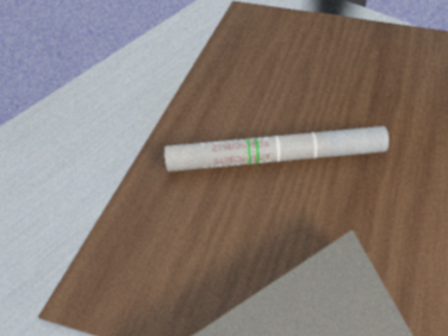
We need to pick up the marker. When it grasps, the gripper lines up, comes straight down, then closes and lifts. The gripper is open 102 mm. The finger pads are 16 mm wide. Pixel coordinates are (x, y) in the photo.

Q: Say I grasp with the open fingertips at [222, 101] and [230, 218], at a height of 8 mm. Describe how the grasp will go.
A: It's held firmly, and lifts cleanly.
